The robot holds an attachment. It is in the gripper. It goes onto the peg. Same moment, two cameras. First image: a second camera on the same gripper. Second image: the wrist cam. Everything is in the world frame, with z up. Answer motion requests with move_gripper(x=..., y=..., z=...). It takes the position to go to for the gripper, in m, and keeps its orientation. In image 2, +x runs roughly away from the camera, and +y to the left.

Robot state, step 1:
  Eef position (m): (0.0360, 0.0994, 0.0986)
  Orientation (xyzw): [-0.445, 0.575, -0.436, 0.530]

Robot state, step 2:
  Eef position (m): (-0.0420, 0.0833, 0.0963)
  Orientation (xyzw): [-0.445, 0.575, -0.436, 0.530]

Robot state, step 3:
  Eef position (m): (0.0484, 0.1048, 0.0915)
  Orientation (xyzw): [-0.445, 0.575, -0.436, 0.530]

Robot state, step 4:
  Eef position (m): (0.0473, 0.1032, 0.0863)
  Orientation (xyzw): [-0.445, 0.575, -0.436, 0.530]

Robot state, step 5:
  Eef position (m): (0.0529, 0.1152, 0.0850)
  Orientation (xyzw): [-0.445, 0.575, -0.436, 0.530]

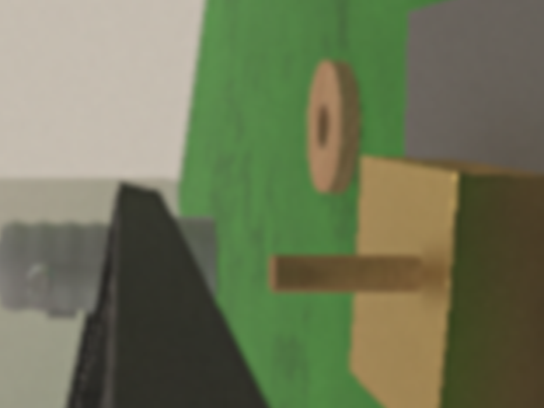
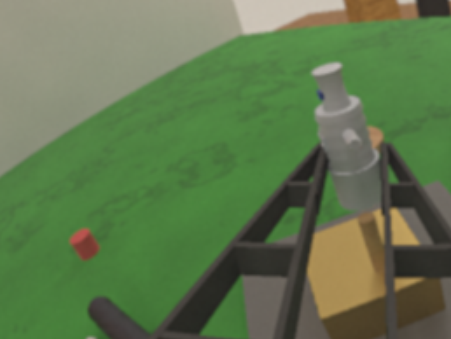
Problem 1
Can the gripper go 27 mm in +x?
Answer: move_gripper(x=0.0799, y=0.1152, z=0.0850)

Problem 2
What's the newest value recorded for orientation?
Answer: [-0.445, 0.575, -0.436, 0.530]
